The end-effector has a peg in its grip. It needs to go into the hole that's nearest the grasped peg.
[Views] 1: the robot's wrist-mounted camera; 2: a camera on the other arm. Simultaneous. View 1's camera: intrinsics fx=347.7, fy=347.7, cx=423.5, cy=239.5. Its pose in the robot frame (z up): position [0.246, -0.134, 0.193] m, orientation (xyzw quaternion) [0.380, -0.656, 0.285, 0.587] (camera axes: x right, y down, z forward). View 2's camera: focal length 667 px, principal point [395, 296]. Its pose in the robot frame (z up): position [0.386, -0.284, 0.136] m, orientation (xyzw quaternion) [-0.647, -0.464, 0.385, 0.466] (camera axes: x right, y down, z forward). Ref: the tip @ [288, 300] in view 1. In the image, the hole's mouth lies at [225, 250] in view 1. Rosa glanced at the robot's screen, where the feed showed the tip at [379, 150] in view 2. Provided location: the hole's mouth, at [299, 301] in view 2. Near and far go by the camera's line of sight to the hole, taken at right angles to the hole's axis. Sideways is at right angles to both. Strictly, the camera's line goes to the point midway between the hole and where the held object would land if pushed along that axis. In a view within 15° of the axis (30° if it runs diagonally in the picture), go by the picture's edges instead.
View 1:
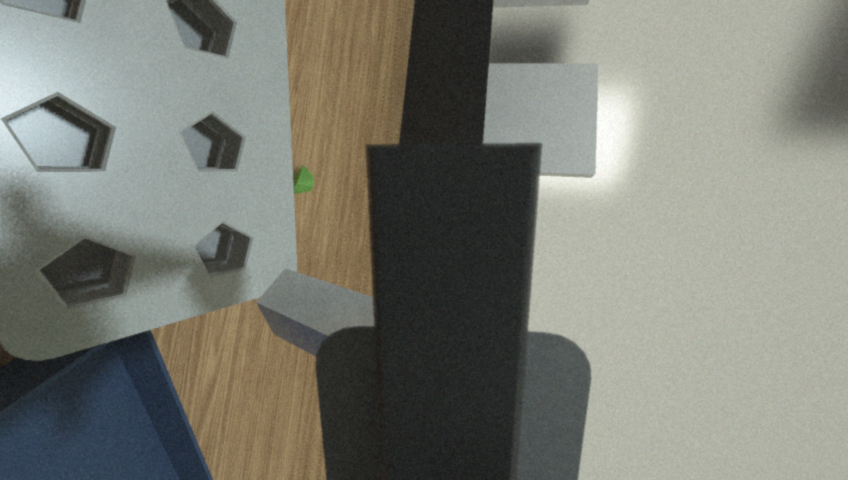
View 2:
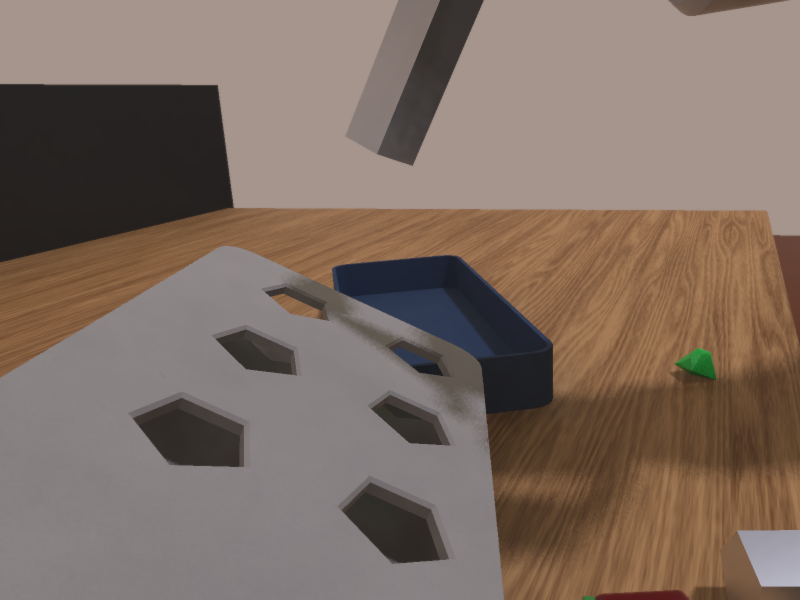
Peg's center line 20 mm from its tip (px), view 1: [321, 314]
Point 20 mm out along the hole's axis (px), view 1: [245, 258]
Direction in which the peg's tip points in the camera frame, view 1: [-0.81, -0.14, 0.57]
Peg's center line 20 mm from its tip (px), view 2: [402, 95]
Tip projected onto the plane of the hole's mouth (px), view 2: [314, 300]
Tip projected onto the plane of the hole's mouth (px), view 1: [218, 267]
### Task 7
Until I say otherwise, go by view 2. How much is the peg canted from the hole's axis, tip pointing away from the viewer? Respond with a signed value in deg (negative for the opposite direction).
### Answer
1.0
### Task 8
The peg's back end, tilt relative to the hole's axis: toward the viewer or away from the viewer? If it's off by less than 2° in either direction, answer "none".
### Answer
none
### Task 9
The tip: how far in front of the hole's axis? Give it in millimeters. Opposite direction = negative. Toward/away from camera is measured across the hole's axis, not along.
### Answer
-7
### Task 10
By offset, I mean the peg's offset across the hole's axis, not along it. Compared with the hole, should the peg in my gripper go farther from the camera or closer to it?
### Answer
It should go closer to the camera.
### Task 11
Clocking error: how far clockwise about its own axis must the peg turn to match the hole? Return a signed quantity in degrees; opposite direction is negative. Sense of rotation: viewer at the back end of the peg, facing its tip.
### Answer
2.8
